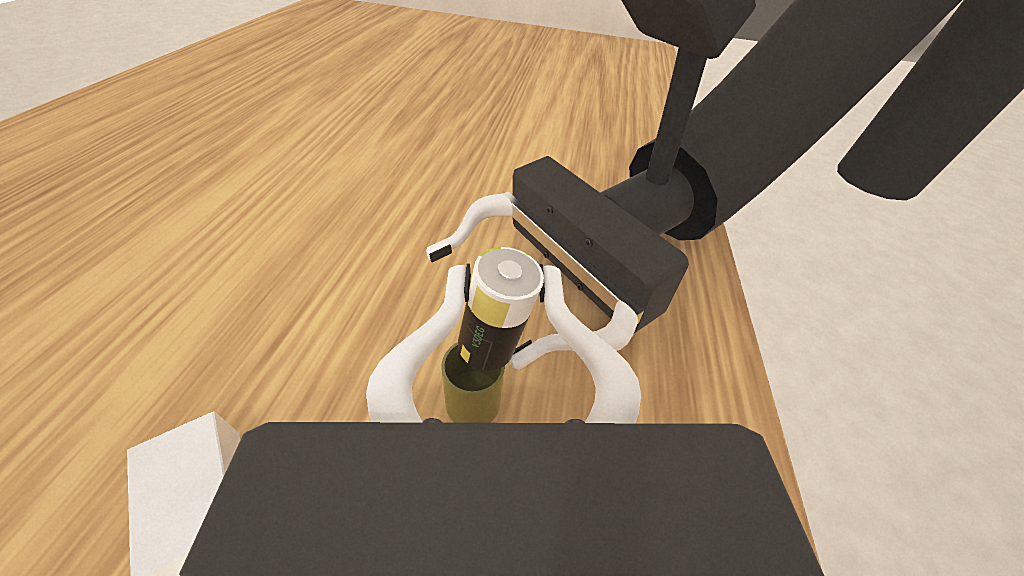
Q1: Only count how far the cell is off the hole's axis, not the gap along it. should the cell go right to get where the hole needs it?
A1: no

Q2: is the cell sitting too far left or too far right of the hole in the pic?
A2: too far right

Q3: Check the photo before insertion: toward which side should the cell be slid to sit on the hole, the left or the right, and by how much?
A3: The left, 5.6 mm

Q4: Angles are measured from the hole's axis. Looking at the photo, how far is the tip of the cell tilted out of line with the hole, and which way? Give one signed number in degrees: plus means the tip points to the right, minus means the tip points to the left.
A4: -8°

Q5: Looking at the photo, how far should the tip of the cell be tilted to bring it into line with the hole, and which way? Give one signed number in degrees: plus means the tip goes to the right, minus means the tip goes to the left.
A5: 8°

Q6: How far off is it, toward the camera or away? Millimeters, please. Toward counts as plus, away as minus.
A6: -2.9 mm

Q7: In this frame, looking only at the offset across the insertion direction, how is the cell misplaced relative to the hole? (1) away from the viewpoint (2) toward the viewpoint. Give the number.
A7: 1

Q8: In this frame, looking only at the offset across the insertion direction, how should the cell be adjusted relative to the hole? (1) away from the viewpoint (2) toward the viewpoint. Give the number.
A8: 2
